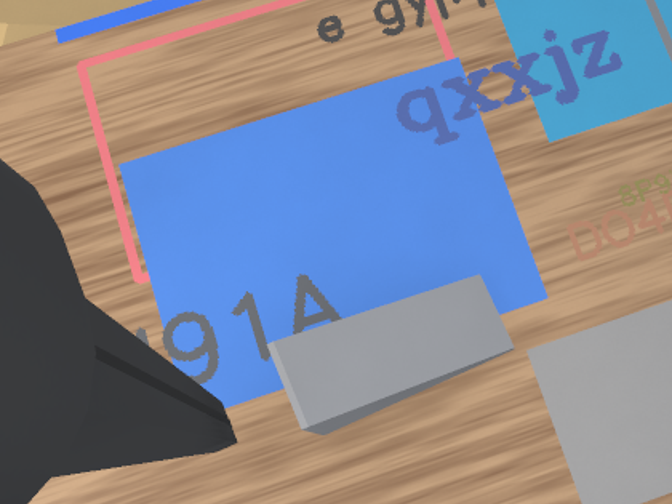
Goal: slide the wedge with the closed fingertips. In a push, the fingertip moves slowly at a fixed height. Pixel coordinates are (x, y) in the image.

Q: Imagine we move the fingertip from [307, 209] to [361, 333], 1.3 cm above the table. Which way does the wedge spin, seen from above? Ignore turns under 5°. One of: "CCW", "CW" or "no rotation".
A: no rotation
